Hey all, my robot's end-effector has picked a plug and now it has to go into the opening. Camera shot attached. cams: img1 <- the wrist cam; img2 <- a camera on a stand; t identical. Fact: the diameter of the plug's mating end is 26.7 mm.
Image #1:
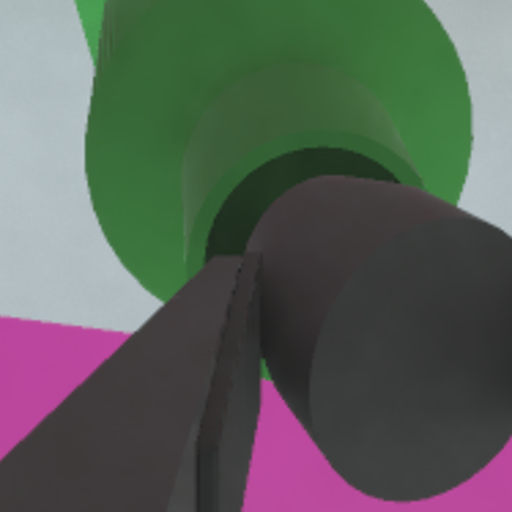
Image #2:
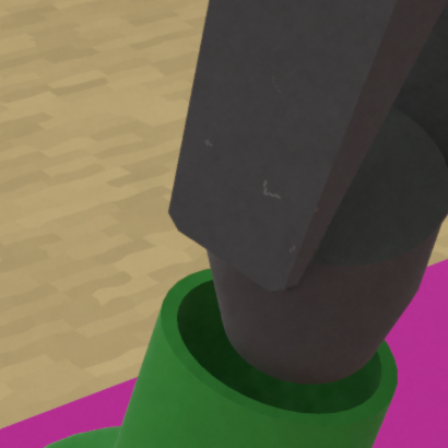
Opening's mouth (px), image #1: [315, 257]
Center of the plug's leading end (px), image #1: [320, 260]
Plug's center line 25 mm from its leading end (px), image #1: [423, 347]
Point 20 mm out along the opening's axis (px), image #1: [337, 335]
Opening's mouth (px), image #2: [279, 342]
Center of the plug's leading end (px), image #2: [301, 319]
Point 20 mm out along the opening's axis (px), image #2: [326, 216]
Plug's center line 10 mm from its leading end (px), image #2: [311, 268]
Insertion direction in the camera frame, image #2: [-0.24, 0.85, 0.48]
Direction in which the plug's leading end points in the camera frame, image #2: [-0.05, 0.72, 0.70]
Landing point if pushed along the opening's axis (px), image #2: [290, 349]
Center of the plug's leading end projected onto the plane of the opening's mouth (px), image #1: [315, 243]

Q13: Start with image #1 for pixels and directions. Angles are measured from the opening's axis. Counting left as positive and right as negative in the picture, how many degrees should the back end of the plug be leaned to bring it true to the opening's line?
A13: 18°

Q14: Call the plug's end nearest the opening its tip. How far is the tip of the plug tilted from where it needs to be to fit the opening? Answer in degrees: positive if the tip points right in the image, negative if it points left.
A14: -18°

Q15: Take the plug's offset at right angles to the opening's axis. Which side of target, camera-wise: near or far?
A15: Near.

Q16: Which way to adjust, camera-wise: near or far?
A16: Far.

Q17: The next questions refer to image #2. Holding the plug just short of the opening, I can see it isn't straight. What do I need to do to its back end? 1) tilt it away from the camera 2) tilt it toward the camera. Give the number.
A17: 1

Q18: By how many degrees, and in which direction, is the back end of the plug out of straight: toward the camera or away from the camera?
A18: 18°, toward the camera
